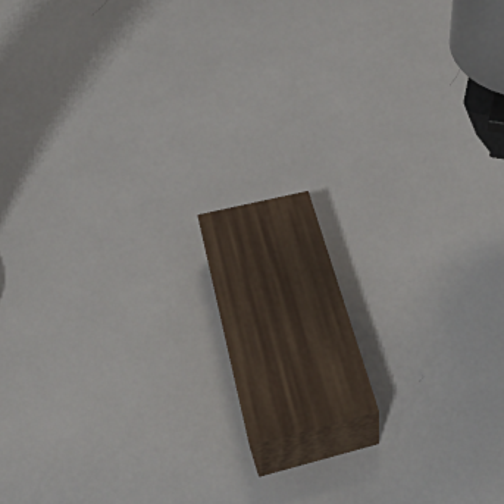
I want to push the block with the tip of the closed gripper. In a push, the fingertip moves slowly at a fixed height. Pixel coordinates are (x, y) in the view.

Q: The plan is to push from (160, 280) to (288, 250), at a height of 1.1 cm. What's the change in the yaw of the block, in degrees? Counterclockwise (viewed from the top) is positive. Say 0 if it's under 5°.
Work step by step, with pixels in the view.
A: In the view, it goes mostly right.
The center of mass is at (285, 325). Projected to the push's height, it's at (286, 332).
The push's line passes above the center of mass.
Pushing right, above the center of mass, turns it clockwise.
Answer: -40
